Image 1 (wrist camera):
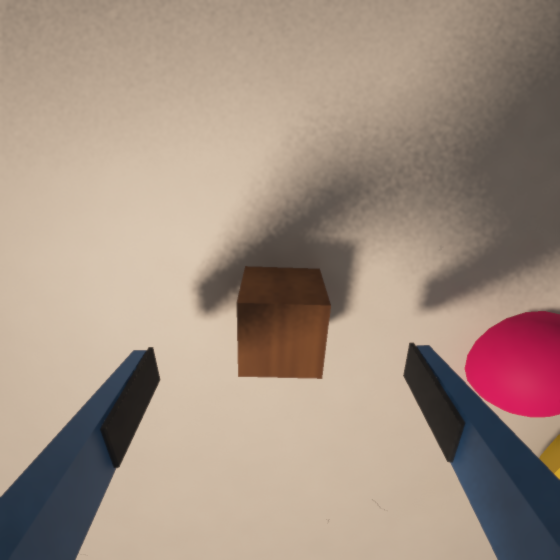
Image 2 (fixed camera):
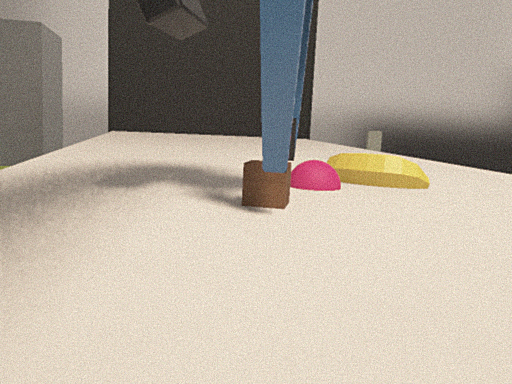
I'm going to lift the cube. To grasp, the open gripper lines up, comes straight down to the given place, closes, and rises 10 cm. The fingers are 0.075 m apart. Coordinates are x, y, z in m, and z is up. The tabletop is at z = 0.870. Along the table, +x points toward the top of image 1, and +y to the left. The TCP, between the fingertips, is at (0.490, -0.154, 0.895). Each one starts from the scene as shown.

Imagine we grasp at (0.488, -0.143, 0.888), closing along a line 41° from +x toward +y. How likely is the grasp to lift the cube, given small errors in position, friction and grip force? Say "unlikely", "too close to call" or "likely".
unlikely

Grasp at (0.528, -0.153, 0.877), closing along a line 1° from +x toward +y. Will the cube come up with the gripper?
No.

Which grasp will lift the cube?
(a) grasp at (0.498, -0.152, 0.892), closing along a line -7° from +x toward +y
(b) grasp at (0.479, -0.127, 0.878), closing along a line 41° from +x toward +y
(a)

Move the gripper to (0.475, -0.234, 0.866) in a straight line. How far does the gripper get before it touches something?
About 0.027 m

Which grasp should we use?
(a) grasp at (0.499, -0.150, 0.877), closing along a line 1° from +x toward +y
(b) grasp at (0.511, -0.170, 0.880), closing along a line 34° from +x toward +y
(a)

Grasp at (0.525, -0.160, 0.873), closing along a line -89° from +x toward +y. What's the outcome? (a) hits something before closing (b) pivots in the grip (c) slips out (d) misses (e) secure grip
d

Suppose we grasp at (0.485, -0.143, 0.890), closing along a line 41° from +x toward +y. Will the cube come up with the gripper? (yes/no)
no

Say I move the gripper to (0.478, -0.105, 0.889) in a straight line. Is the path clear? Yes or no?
No

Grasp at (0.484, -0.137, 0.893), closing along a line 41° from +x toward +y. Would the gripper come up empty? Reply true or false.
true

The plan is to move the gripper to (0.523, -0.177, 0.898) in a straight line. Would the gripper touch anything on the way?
No.

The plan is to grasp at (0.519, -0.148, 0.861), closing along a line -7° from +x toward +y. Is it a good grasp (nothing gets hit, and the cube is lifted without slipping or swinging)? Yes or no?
No

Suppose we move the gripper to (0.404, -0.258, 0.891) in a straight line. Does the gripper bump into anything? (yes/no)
yes

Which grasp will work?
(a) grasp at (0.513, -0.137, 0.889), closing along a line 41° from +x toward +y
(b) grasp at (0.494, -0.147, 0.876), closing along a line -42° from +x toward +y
(b)
